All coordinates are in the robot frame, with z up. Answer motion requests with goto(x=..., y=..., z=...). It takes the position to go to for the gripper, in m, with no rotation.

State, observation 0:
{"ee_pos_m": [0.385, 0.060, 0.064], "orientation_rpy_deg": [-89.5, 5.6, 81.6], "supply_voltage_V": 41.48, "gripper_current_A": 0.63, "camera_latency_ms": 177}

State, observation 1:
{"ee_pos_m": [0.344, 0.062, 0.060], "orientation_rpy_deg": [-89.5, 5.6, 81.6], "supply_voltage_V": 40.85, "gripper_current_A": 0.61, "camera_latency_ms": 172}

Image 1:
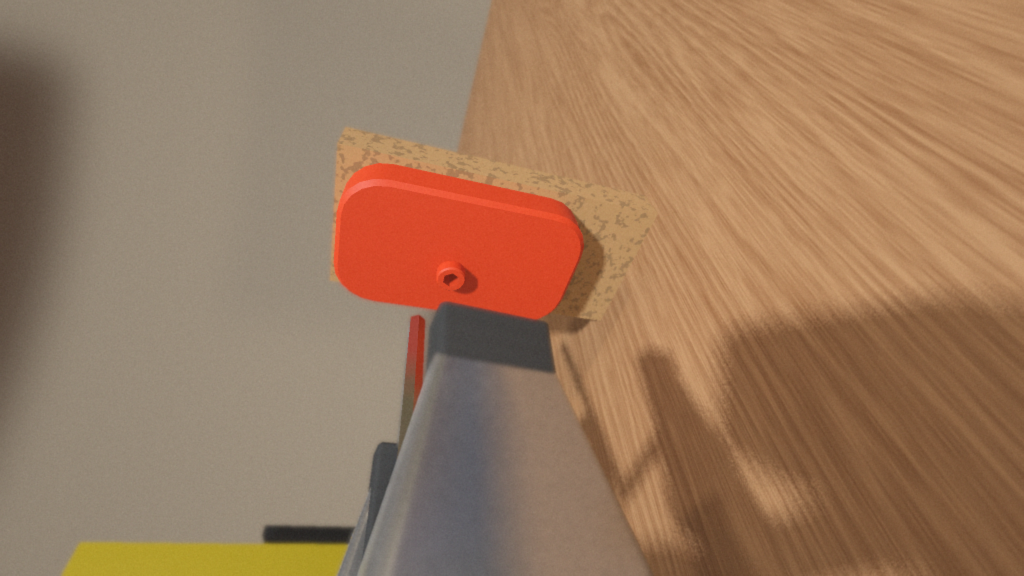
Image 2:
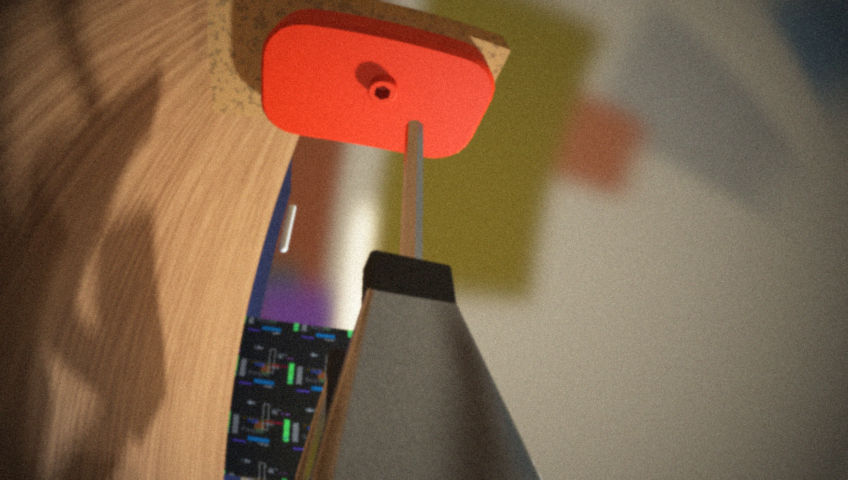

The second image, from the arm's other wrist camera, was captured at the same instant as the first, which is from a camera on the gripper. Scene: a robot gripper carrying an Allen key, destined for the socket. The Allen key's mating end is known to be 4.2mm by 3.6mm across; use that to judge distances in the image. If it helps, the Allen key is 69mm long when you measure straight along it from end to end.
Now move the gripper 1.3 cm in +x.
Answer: goto(x=0.357, y=0.062, z=0.060)

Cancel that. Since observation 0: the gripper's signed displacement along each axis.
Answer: [-0.041, 0.002, -0.004]

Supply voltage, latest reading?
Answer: 40.85 V
